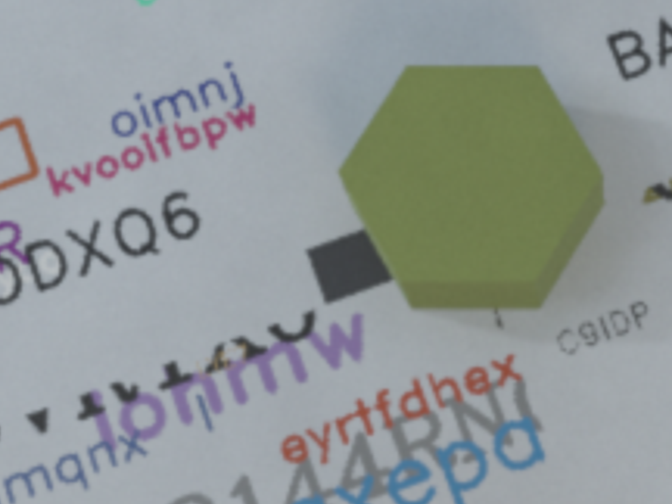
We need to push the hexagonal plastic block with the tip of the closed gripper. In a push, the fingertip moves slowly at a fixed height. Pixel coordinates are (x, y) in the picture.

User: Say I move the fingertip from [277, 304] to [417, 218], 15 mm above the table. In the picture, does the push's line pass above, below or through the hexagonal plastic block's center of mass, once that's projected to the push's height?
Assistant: Through it

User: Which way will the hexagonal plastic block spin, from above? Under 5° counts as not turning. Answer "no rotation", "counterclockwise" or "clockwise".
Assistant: no rotation
